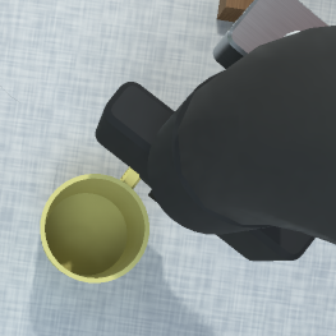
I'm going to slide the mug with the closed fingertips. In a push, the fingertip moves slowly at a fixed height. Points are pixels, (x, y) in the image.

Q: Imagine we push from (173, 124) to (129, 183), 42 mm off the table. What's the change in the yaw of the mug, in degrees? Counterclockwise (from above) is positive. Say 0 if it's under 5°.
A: 0
